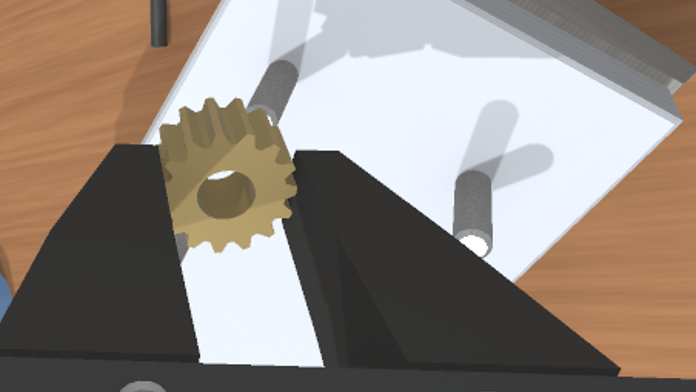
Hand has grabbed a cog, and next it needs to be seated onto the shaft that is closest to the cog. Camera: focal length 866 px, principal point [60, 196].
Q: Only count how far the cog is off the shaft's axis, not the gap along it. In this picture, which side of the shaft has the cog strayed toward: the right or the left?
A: It has strayed toward the left.

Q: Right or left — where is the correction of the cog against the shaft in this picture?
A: Right

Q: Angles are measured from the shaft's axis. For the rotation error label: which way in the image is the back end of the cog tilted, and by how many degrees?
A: Right, 21°

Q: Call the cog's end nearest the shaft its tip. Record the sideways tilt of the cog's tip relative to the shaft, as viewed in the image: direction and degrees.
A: Left, 21°

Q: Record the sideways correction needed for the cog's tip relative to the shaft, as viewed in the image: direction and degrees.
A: Right, 21°

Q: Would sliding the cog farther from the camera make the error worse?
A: No
